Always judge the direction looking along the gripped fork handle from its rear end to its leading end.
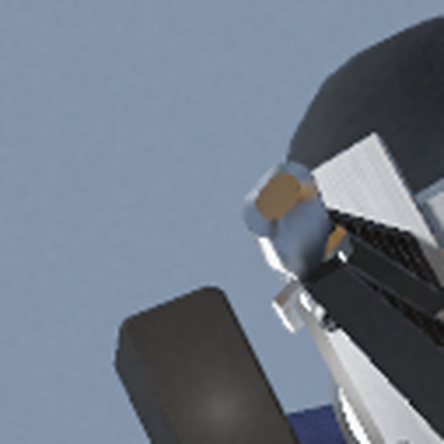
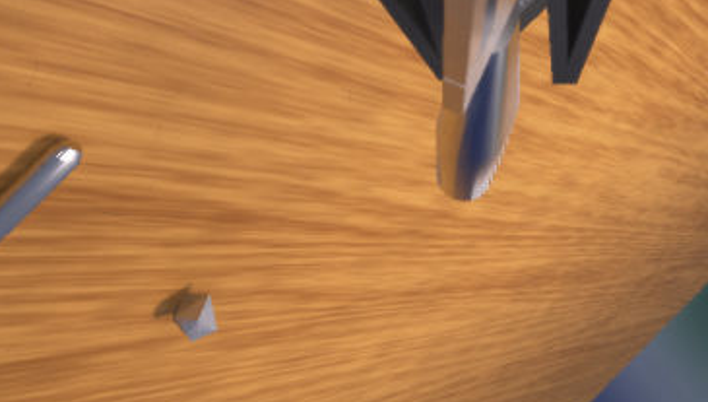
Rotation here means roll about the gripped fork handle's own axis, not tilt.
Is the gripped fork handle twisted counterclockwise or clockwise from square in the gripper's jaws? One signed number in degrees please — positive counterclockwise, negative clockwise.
-21

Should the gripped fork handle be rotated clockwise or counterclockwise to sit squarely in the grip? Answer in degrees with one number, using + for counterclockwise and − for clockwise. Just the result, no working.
21
